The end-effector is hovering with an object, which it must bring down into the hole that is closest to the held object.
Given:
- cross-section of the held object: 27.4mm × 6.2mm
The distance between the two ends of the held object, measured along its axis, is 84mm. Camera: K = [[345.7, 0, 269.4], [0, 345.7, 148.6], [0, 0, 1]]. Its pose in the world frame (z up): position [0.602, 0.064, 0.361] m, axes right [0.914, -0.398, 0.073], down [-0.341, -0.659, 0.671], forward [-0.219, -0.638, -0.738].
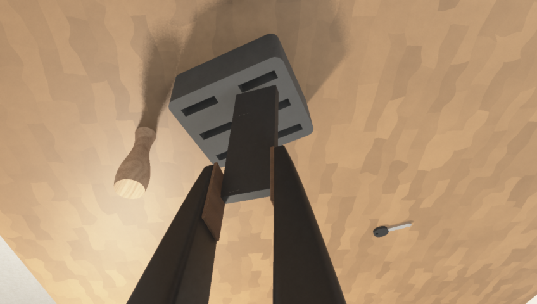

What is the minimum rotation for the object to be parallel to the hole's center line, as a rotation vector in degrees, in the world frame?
[-1, 7, 0]
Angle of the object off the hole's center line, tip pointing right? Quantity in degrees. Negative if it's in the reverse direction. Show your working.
Tip at x=257, y=93
50 mm back along its center line: x=252, y=147
If it were straight, that would be at x=261, y=143
The difference has a component of 9.2 px left
At about 1.81 px/mm, that's 9.2 / 1.81 = 5.1 mm
Its back end leans asin(5.1 / 50) = 6° that way, so its tip points right
Final answer: 6
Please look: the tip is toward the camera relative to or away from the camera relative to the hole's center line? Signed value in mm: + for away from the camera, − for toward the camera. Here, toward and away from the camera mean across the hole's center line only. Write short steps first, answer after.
Tip at x=257, y=93, hole at x=257, y=81
Gap along the axis ≈ 18.3 mm
Pushed straight in, it lands at x=256, y=78
Its miss has a component of 3.2 px toward the camera
Scale that way ≈ 1.25 px/mm
Offset = 3.2 / 1.25 = 2.6 mm
Final answer: -2.6
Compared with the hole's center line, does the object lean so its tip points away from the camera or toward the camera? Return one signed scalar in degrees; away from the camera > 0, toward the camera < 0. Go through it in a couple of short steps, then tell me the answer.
If it were straight, the object would be seen about 33° from end-on
It's seen about 37° from end-on
Its back end leans 37 - 33 = 4° away from the camera, so its tip points toward the camera
Final answer: -4
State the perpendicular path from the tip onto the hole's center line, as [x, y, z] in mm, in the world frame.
[0.1, -2.7, 0.0]
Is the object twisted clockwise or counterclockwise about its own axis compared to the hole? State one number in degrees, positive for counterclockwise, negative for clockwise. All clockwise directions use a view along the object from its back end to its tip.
-6
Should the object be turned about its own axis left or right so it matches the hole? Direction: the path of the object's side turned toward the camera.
left
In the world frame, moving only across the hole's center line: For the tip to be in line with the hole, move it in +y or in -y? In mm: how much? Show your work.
Move right ≈ 1.1 mm, along [0.94, -0.35, 0.00]
Move away from the camera ≈ 2.5 mm, along [-0.35, -0.94, 0.00]
y: 1.1 × -0.35 + 2.5 × -0.94 = -2.7 mm
Final answer: -y, 2.7 mm
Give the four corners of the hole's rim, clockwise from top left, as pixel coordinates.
x=237, y=85, x=274, y=70, x=278, y=77, x=242, y=92
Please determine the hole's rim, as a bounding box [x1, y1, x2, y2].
[237, 70, 278, 92]
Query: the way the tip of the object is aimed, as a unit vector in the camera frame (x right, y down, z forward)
[0.03, -0.71, 0.70]
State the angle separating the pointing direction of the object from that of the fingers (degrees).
13 degrees
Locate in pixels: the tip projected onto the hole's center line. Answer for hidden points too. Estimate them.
x=259, y=96
